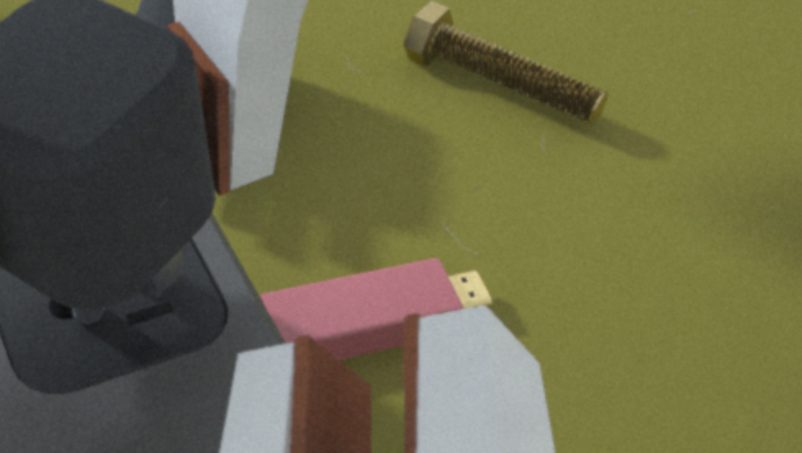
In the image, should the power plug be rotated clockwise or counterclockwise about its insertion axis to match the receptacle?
clockwise
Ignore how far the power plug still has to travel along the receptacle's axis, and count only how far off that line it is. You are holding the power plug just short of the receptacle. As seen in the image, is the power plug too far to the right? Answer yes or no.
Yes
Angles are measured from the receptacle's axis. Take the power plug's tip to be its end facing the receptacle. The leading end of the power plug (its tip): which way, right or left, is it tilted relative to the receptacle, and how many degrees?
Right, 5°
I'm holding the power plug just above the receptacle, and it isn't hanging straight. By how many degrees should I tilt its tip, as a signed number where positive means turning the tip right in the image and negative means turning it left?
-5°
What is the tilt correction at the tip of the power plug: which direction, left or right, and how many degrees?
Left, 5°
